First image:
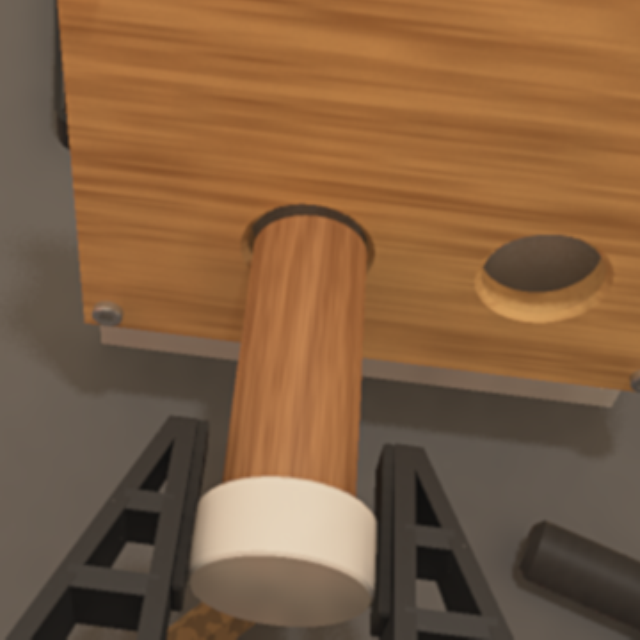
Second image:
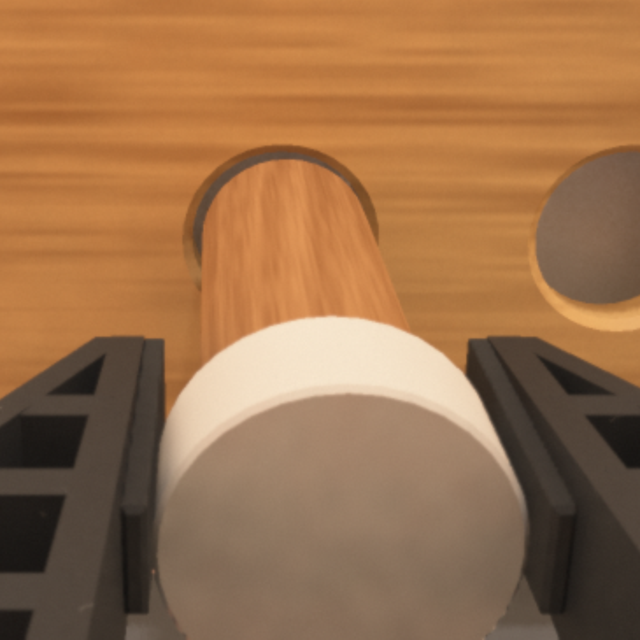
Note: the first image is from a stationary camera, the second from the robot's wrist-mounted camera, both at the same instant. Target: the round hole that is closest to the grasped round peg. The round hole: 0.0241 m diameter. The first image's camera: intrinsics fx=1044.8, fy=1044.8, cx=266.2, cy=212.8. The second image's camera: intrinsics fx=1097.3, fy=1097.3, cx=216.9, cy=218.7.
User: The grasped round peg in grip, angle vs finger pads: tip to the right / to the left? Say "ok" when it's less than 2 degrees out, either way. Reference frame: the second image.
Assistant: ok

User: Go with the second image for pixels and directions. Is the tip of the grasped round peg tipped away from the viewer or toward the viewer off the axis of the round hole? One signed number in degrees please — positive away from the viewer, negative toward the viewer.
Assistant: -3

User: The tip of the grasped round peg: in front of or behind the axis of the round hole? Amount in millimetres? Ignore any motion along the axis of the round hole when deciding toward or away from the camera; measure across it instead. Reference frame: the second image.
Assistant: In front, 0.4 mm
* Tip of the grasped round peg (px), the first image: (310, 252)
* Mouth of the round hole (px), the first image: (307, 251)
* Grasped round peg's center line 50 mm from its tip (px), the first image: (289, 486)
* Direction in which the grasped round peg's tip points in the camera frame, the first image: [0.10, -0.75, 0.65]
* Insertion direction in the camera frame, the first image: [0.10, -0.72, 0.69]
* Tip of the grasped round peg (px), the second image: (285, 238)
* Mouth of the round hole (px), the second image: (280, 240)
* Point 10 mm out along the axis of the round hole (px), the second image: (285, 264)
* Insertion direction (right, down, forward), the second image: [0.00, -0.29, 0.96]
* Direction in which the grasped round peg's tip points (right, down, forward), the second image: [0.00, -0.34, 0.94]
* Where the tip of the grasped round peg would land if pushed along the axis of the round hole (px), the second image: (284, 236)
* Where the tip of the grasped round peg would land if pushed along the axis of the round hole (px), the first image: (310, 249)
